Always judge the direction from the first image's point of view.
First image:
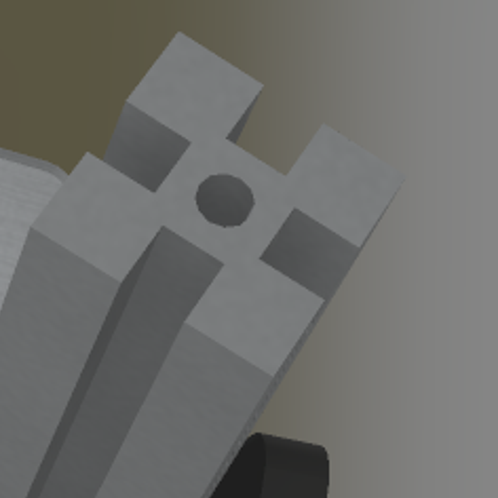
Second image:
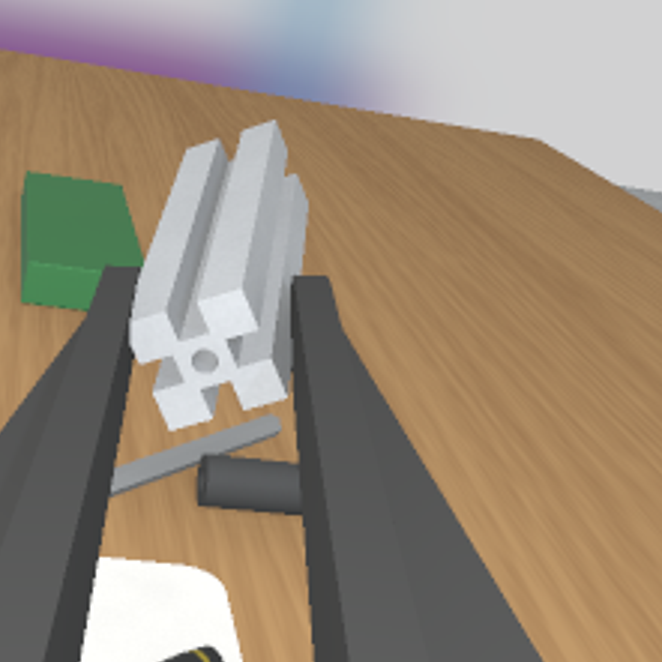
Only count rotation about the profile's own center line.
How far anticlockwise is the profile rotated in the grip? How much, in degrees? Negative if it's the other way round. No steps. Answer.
-24
